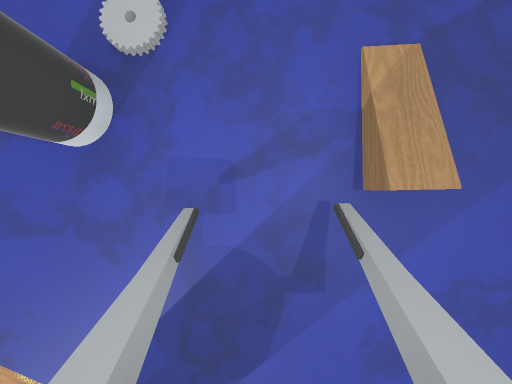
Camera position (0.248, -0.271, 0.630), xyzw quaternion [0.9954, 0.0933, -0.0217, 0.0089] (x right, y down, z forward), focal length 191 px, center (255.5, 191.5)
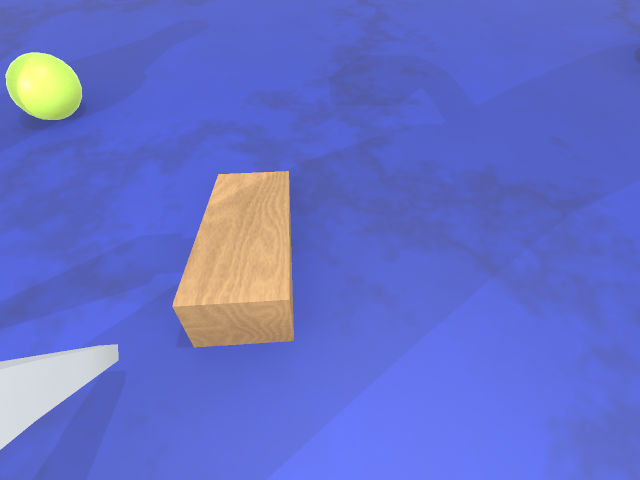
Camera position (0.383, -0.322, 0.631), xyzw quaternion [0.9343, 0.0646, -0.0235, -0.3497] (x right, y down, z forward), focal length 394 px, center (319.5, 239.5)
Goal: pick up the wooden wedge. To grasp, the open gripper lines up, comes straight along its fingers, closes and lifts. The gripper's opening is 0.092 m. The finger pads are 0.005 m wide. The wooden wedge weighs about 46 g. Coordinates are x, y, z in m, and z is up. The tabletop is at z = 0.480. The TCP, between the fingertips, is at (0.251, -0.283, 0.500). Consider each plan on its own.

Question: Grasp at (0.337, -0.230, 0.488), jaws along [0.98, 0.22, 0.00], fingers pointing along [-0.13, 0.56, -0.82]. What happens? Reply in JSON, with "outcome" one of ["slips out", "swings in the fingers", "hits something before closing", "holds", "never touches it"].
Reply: {"outcome": "holds"}

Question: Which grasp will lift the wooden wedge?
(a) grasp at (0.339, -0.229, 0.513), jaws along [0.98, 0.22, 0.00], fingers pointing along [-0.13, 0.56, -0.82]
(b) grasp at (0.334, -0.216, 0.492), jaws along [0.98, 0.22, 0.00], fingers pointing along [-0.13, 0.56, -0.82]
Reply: (b)

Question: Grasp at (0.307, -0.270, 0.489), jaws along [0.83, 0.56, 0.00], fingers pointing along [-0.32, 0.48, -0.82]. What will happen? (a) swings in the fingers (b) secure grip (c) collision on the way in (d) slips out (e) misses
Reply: c

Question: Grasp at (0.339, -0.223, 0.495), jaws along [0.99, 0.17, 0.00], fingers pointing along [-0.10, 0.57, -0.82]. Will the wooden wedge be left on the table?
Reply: No

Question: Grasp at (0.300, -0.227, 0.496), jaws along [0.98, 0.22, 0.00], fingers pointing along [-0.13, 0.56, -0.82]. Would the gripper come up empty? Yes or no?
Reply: Yes

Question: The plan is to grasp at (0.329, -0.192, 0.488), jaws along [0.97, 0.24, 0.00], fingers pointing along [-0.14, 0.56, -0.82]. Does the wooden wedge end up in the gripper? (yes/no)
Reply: yes

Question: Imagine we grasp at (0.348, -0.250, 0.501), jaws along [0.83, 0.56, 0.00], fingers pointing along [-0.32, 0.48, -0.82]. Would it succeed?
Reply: No.

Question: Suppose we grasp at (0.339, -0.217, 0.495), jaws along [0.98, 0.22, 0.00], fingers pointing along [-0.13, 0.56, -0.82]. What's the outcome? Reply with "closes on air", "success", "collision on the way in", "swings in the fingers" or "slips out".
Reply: success

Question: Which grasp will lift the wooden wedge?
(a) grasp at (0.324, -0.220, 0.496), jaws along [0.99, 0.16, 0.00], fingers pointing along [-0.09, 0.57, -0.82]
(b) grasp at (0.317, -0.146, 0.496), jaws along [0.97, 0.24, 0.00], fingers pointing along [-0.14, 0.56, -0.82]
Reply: (a)

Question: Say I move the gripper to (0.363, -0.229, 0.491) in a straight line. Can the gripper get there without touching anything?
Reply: No

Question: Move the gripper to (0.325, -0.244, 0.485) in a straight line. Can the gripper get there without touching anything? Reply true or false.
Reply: false
